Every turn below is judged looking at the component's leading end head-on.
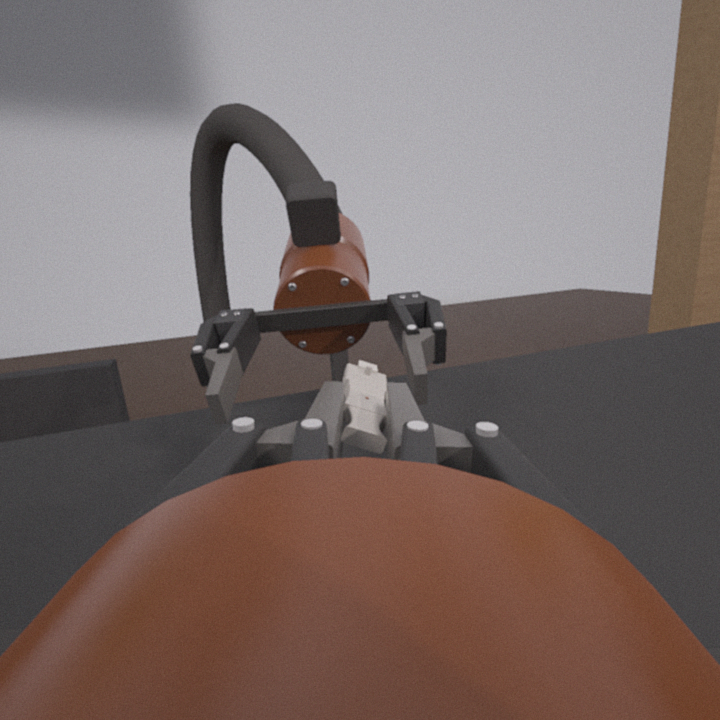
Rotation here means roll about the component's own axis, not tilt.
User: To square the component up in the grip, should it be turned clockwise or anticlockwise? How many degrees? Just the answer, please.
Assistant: 17° clockwise

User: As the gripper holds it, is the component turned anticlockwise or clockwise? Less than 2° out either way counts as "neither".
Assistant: Anticlockwise
